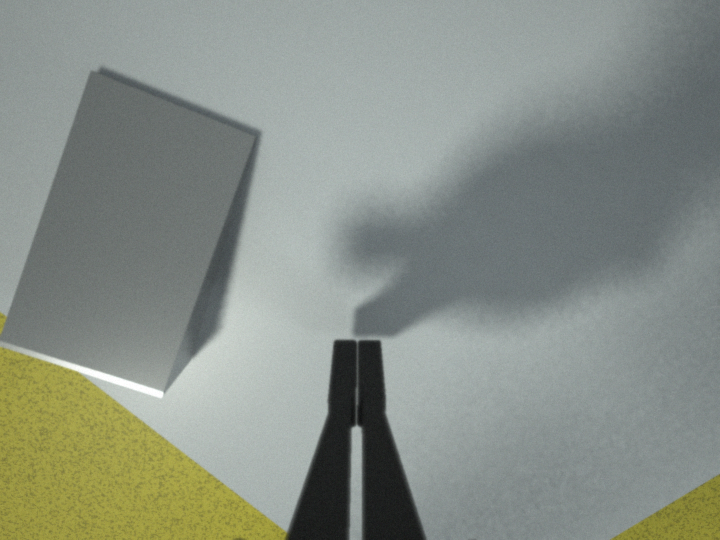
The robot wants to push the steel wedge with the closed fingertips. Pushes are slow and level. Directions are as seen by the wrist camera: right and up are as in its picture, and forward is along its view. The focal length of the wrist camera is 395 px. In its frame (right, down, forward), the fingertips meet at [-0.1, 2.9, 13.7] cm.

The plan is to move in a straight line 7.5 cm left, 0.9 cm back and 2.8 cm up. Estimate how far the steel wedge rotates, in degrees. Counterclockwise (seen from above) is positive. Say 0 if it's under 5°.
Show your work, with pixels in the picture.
The push goes from [357, 352] to [126, 273].
In the picture, it goes mostly left.
The center of mass is at [129, 267]. Projected to the push's height, it's at [123, 270].
The push's line passes through the center of mass.
Pushing left, through the center of mass, slides it with almost no turn.
Answer: 0

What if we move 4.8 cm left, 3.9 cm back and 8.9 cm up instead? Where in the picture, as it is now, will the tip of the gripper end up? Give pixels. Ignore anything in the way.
[162, 28]

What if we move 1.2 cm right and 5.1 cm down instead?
[393, 499]
